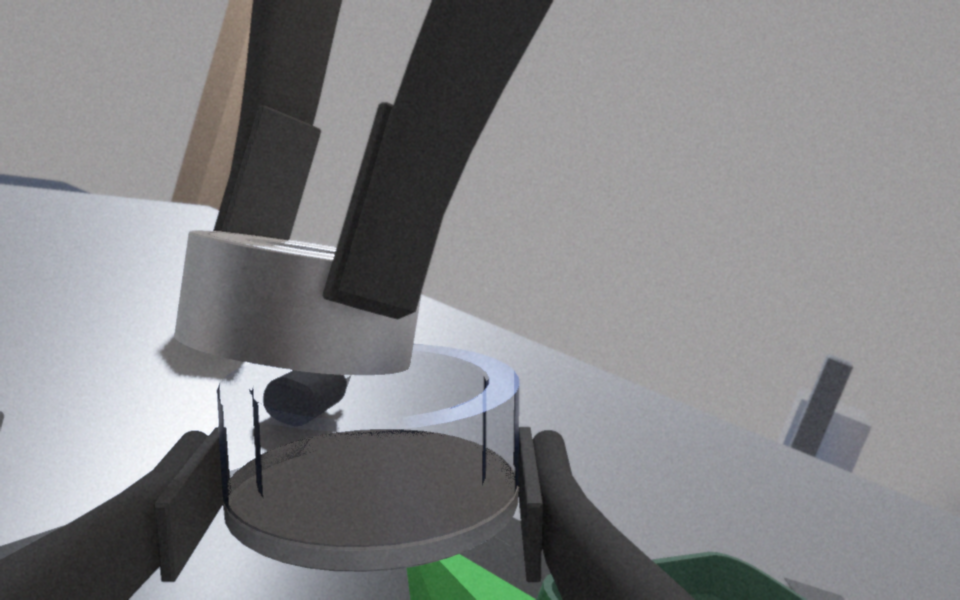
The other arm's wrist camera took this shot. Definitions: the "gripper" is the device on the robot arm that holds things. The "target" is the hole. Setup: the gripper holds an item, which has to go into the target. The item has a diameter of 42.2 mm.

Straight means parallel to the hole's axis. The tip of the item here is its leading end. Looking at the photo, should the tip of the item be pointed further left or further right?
It should be pointed further right.
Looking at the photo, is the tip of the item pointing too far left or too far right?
It's pointing too far left.
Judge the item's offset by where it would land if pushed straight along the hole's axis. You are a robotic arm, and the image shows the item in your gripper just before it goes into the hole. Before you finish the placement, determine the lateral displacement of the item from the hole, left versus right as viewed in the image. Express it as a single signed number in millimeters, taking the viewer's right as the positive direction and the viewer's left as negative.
-13.5 mm
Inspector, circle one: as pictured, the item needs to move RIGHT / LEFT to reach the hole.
Right
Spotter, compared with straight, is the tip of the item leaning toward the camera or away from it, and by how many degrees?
Toward the camera, 5.4°
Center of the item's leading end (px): x=295, y=348
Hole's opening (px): x=371, y=379
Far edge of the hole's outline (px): x=365, y=350
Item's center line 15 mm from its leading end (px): x=307, y=267
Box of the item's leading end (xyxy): [174, 326, 409, 375]
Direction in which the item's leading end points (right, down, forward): [-0.17, 0.98, 0.08]
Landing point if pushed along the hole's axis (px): x=296, y=382
